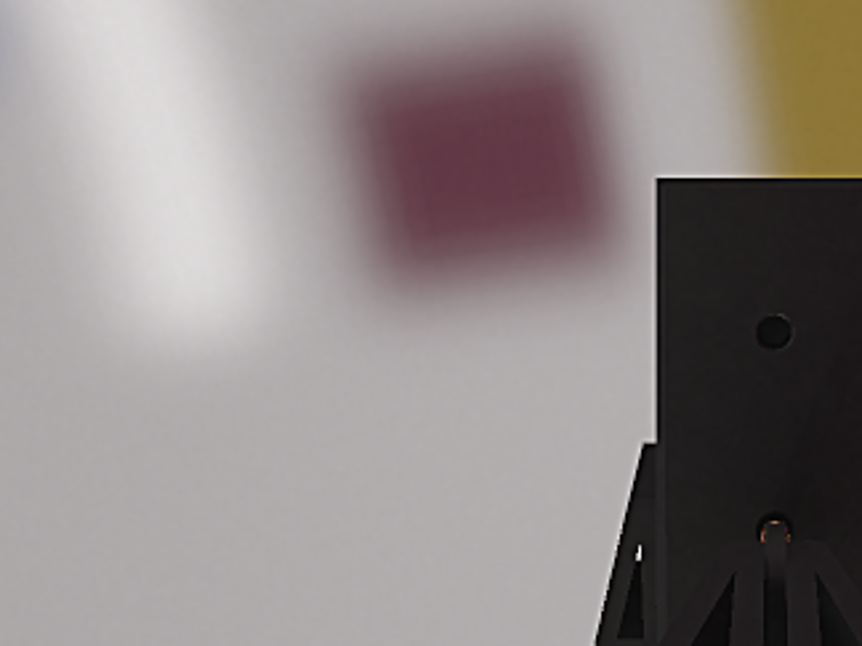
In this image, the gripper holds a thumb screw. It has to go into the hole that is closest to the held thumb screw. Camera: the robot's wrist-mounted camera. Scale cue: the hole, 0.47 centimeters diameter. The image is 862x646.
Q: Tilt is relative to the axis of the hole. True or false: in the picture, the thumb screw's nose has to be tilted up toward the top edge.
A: False
